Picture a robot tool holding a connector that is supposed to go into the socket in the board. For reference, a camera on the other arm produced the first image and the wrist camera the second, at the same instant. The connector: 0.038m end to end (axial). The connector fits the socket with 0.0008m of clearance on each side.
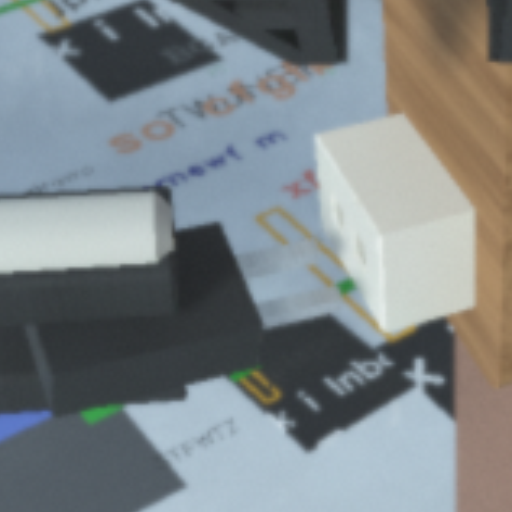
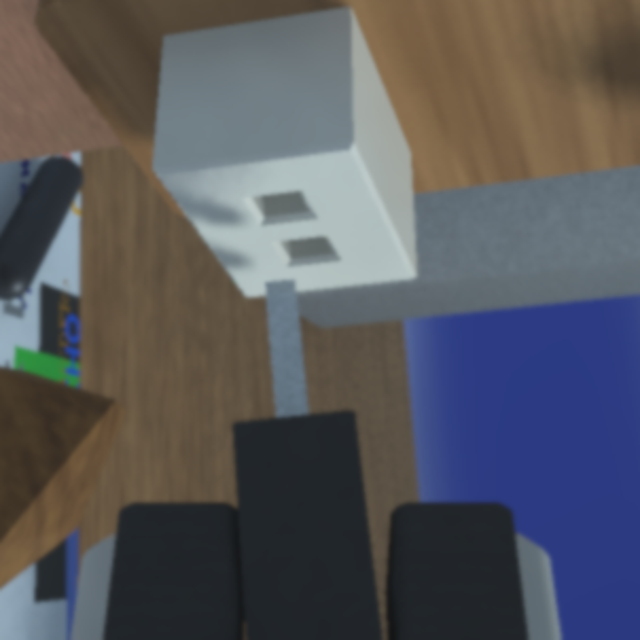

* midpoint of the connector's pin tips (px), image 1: (327, 273)
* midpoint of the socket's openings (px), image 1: (347, 232)
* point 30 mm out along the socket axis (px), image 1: (123, 292)
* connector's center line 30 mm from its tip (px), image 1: (98, 325)
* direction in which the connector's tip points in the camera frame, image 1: [0.90, -0.21, 0.37]
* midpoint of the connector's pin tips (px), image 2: (281, 306)
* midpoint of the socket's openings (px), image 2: (293, 230)
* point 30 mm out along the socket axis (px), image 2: (289, 624)
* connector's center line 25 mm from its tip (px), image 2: (311, 631)
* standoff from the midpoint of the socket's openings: 5 mm
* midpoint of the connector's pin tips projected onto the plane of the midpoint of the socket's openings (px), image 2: (282, 256)
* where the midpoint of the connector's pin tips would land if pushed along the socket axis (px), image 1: (360, 264)

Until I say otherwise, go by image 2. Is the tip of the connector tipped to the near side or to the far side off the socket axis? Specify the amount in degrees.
near side, 0.7°

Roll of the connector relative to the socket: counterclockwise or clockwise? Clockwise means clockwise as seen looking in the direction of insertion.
clockwise

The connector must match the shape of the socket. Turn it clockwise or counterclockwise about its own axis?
counterclockwise

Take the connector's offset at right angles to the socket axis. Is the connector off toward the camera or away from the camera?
away from the camera

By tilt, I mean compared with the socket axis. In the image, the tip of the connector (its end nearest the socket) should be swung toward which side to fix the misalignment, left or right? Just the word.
right

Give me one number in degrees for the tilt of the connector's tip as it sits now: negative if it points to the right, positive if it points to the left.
+6.0°

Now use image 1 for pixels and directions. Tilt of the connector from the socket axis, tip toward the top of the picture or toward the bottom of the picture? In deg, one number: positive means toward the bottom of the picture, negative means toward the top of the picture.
2.7

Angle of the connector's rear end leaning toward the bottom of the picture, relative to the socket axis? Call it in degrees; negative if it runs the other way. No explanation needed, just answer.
-2.7
